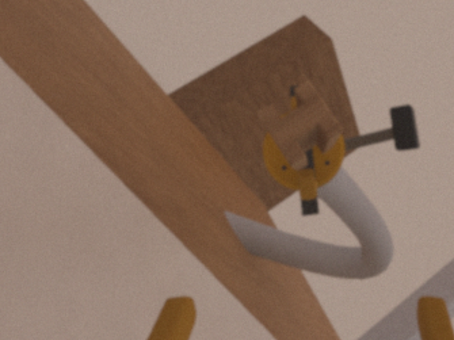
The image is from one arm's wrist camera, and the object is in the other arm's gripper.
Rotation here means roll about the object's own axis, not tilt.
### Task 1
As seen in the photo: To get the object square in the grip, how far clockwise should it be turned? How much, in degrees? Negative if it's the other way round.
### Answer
28

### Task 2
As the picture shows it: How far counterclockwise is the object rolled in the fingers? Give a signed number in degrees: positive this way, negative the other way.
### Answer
28

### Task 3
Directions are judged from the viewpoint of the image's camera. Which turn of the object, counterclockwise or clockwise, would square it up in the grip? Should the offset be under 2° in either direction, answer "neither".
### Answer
clockwise

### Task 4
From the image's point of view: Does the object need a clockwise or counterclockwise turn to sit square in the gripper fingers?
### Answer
clockwise
